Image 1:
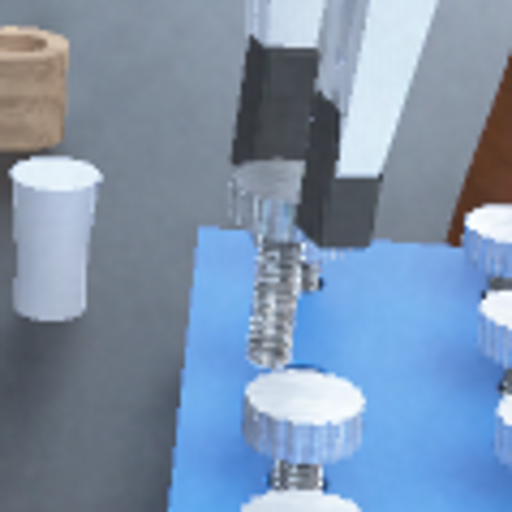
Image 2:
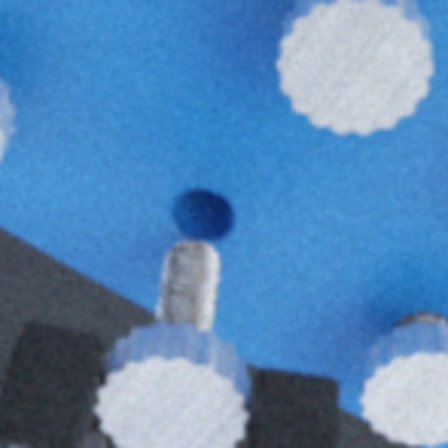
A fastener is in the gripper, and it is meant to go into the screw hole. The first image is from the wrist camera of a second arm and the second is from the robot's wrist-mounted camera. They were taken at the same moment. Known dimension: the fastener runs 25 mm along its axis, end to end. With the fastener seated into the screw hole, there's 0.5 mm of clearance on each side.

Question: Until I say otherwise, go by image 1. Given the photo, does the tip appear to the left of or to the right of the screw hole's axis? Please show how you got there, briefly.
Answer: Tip at (268, 359), screw hole at (297, 372)
Gap along the axis ≈ 2.3 mm
Pushed straight in, it lands at (266, 375)
Its miss has a component of 30.8 px to the left
Scale that way ≈ 7.59 px/mm
Offset = 30.8 / 7.59 = 4.1 mm
=> Left
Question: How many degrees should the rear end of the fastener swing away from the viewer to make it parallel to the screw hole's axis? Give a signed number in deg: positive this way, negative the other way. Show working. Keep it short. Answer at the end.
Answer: Tip at (268, 359)
20 mm back along its center line: (284, 219)
If it were straight, that would be at (279, 217)
The difference has a component of 1.3 px toward the viewer
At about 2.93 px/mm, that's 1.3 / 2.93 = 0.4 mm
Its rear end leans asin(0.4 / 20) = 1° that way, so its tip points away from the viewer
=> 1
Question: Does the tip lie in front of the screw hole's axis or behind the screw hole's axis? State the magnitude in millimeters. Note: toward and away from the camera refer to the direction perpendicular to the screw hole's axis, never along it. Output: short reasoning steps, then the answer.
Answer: Image 1: tip at (268, 359), screw hole at (297, 372)
Image 2: tip at (192, 260), screw hole at (201, 217)
Let g be the gap along the axis, d the offset away from image 1's camera, and s the offset to the right in image 1
s ≈ -4.1 mm
In image 1 it looks 1.3 mm out along the axis: 0.9 g + 0.43 d = 1.3
In image 2 it looks -0.1 mm across the axis (right is positive): -0.92 d + 0.4 s = -0.1
Solving: g = 2.2 mm, d = -1.7 mm
=> 1.7 mm in front
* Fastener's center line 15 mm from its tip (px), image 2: (180, 346)
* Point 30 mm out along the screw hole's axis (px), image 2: (166, 401)
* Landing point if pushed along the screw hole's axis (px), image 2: (194, 247)
